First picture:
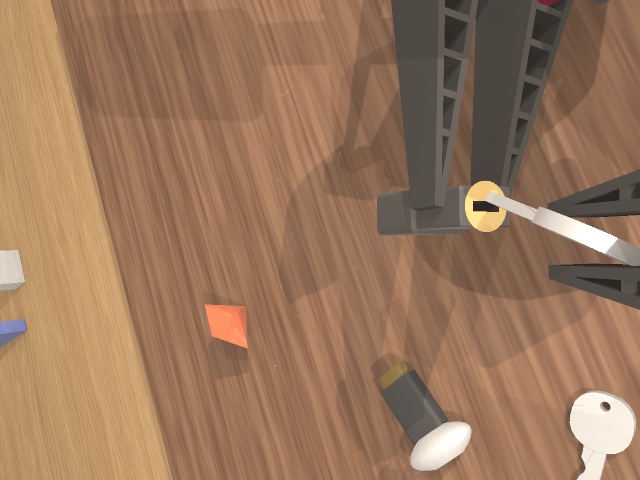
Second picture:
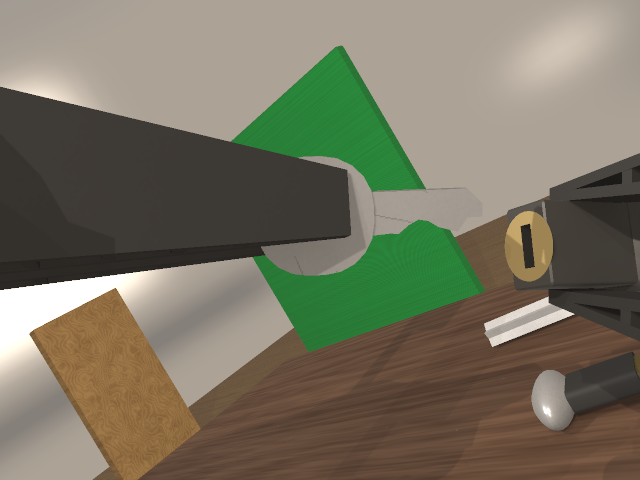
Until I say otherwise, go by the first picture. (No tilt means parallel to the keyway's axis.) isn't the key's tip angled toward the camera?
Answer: no
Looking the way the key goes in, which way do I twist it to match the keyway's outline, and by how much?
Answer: Counterclockwise, 19°
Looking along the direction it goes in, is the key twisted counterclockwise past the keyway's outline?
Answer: No.
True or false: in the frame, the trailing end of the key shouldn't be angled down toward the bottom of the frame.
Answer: True
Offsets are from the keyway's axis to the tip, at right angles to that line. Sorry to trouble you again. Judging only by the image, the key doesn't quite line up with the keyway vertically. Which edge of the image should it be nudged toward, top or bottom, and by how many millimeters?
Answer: Bottom, 2.0 mm
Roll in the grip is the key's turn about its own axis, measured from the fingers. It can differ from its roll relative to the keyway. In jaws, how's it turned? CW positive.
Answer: +19°
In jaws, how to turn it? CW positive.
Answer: -19°
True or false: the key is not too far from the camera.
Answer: True
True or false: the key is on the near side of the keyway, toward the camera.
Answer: True
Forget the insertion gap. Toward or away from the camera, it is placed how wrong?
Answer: Too much toward the camera
